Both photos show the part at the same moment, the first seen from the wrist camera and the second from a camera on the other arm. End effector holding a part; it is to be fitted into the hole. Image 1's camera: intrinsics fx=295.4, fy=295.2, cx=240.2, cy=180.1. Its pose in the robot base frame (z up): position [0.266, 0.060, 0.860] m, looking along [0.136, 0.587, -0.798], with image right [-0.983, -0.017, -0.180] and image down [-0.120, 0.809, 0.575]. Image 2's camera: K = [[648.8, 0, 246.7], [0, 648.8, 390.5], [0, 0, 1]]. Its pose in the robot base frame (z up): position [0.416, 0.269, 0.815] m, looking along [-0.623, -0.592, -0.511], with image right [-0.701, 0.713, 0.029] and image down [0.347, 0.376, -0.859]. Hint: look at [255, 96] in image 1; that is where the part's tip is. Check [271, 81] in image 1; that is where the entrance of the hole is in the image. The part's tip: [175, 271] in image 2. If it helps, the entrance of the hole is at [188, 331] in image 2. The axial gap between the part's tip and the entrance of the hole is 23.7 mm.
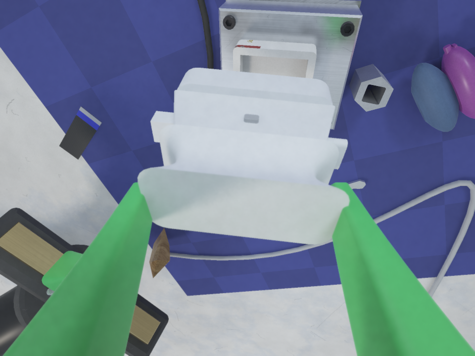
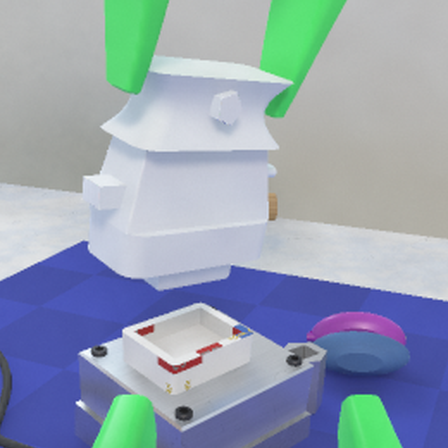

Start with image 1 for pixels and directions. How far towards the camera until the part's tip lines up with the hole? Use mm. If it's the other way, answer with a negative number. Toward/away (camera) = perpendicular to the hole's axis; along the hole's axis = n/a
-1.7

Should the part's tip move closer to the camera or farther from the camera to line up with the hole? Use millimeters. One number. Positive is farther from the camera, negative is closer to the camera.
1.7

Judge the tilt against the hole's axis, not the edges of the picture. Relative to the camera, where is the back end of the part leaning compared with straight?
Away from the camera

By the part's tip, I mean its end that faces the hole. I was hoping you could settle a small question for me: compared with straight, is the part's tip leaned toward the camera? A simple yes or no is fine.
Yes

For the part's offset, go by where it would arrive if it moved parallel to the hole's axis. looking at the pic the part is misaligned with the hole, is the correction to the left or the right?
to the right

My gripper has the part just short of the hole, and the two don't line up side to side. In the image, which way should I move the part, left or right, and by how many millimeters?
Right, 5.4 mm

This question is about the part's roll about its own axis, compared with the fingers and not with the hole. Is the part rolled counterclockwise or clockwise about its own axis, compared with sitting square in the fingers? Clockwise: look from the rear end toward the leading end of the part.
clockwise

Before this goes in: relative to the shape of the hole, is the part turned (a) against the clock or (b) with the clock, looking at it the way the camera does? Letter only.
b

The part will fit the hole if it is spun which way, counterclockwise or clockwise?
counterclockwise
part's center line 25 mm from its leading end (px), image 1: [250, 129]
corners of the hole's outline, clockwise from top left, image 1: [240, 54], [308, 59], [301, 105], [239, 100]
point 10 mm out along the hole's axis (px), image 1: [269, 89]
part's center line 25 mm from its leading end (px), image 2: [186, 200]
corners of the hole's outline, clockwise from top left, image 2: [133, 331], [200, 307], [242, 331], [175, 359]
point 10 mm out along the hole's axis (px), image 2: [190, 307]
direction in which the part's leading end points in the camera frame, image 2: [-0.19, 0.82, 0.54]
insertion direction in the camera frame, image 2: [-0.10, 0.82, 0.57]
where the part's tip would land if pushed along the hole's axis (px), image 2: [173, 332]
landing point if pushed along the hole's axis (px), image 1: [262, 74]
